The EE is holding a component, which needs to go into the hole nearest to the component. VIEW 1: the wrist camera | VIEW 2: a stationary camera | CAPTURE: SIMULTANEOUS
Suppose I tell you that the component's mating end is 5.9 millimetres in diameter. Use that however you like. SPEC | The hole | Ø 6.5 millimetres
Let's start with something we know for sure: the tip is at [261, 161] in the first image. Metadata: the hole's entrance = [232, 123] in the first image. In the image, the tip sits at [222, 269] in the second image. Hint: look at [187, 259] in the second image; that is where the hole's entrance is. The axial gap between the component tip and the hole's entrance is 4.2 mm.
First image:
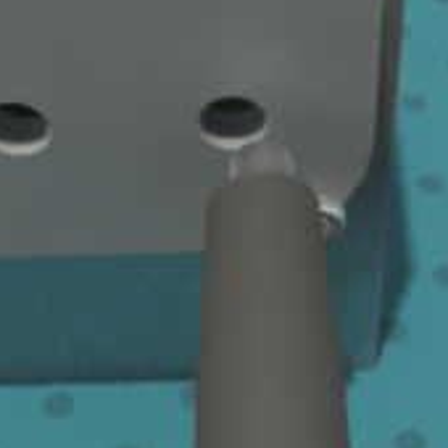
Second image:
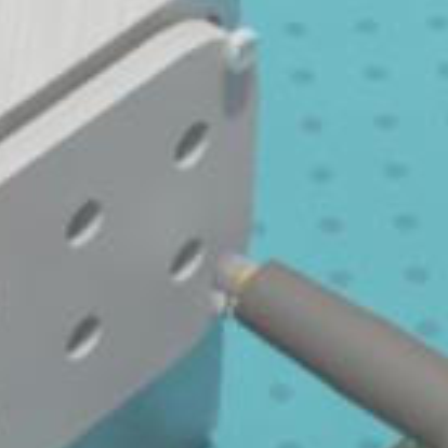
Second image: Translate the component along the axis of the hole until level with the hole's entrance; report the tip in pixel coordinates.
[200, 255]
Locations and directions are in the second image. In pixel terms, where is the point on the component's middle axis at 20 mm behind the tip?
[333, 338]
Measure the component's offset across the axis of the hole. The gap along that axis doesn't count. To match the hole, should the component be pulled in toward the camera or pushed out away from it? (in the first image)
Pulled in
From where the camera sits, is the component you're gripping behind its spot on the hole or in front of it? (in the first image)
Behind
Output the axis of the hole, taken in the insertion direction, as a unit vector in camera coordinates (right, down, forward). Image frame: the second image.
[-0.75, -0.52, 0.41]
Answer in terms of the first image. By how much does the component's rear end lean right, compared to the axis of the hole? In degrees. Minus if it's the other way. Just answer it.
+1
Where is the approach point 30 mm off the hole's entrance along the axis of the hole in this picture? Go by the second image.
[352, 363]
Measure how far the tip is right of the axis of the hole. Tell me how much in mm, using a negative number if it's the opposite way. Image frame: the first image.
+2.7
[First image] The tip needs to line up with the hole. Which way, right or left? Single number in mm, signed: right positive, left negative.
-2.7
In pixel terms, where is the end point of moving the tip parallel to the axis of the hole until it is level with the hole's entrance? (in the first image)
[260, 130]
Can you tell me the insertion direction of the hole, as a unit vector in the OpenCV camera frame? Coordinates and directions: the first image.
[-0.02, -0.75, 0.67]
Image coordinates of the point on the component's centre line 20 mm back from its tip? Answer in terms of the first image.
[267, 329]
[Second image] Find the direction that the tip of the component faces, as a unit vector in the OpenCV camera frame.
[-0.76, -0.52, 0.40]
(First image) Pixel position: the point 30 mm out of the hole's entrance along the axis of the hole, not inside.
[233, 378]
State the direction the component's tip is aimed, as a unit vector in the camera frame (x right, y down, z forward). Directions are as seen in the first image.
[-0.03, -0.75, 0.66]
